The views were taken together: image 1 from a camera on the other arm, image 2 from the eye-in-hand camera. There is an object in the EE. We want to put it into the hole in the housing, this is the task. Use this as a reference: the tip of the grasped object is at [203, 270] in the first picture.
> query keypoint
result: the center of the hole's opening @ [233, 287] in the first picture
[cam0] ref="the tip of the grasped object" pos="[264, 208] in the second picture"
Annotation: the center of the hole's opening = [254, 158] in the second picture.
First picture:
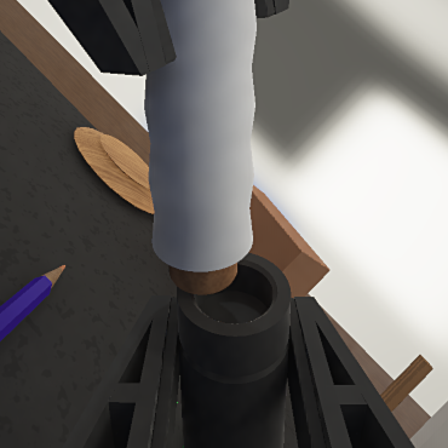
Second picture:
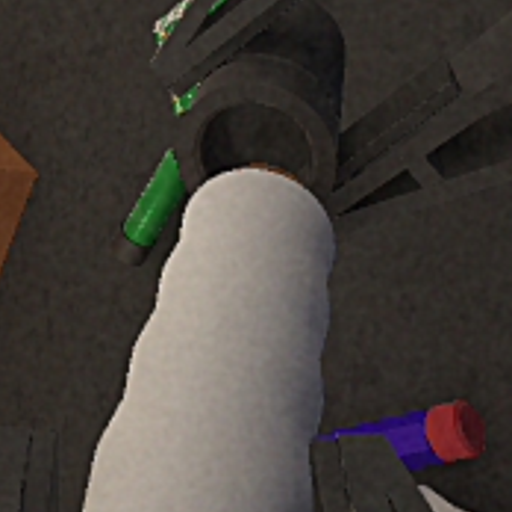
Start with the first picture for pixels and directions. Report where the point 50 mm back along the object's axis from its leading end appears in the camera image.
[198, 30]
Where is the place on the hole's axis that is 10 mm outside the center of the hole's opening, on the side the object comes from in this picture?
[233, 244]
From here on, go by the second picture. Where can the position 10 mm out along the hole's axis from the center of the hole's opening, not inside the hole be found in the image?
[244, 193]
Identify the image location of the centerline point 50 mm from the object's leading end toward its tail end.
[201, 490]
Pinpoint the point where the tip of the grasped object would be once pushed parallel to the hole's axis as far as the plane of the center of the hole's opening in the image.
[265, 203]
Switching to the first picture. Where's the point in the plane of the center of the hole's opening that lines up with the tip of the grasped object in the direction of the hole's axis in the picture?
[203, 275]
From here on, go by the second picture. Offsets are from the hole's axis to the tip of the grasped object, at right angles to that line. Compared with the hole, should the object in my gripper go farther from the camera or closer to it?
It should go closer to the camera.
